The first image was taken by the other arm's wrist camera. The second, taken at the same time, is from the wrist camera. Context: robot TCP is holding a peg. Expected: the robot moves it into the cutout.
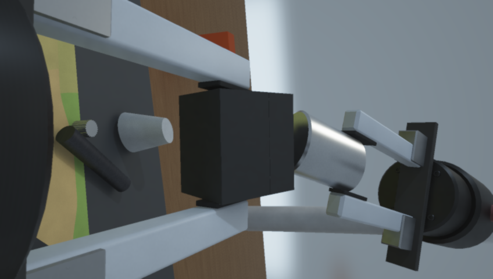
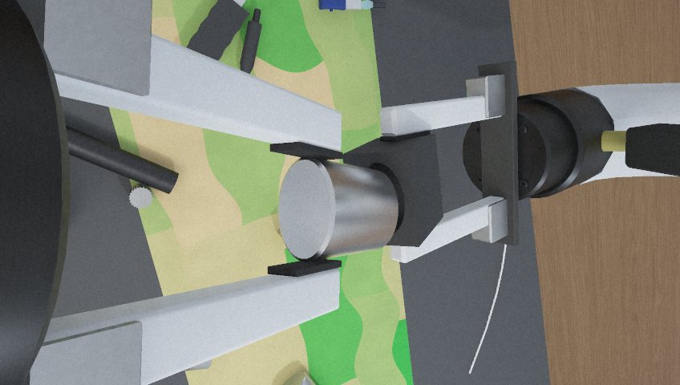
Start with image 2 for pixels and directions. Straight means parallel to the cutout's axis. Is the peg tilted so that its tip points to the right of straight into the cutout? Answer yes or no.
yes
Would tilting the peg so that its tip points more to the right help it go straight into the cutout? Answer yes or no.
no
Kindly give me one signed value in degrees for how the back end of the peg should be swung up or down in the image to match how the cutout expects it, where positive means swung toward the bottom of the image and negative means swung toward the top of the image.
+19°
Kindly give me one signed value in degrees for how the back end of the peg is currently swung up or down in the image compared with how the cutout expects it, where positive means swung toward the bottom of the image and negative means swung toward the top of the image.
-19°
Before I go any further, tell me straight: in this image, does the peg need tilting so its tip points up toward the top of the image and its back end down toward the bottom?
Yes
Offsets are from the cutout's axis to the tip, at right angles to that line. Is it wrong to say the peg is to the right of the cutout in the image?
No
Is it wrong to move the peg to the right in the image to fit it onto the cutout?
Yes
